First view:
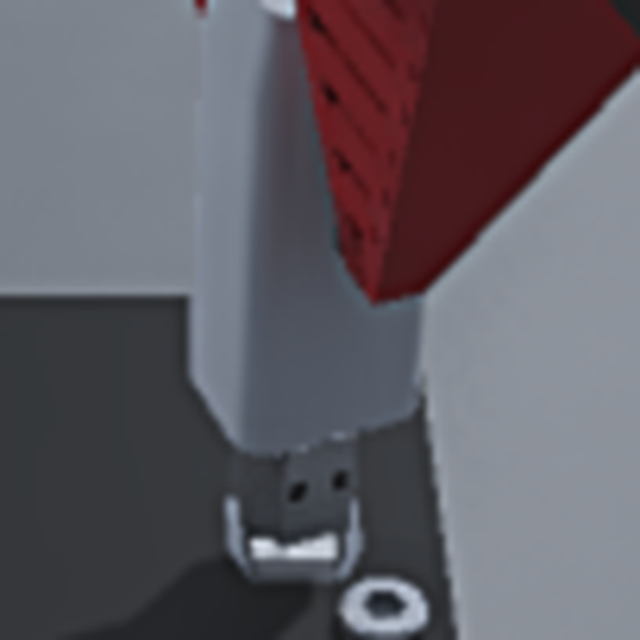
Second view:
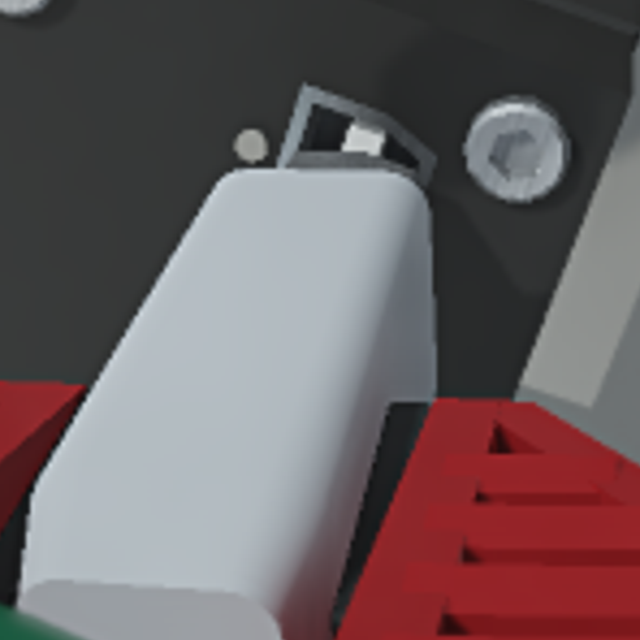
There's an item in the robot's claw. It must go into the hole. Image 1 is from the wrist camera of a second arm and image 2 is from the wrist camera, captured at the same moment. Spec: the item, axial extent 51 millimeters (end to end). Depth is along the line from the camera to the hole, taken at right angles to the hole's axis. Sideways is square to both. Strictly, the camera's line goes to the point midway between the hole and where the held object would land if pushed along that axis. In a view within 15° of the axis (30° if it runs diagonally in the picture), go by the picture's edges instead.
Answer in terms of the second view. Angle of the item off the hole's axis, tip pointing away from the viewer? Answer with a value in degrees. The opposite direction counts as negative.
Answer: 0

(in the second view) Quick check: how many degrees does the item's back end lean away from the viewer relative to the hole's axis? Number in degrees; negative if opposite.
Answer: 0

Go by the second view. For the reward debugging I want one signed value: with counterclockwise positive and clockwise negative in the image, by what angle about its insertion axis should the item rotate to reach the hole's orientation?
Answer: -20°

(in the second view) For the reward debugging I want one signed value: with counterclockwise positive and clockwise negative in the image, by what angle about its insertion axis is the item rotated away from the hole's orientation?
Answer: 20°
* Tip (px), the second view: (357, 211)
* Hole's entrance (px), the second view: (350, 180)
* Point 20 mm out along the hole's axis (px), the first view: (305, 340)

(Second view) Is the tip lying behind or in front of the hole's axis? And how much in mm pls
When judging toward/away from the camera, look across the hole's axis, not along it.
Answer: 0 mm

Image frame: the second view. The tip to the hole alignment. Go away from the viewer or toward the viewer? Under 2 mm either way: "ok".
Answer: ok
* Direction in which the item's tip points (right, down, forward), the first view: [-0.01, 0.81, 0.58]
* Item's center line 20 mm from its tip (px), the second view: (300, 355)
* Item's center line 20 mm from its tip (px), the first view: (307, 309)
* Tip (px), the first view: (296, 511)
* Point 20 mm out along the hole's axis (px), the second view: (292, 313)
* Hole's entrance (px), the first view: (294, 540)
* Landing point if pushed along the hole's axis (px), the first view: (294, 550)
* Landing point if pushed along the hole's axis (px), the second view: (367, 187)

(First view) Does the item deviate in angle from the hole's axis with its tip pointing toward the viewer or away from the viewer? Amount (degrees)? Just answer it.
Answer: 0 deg
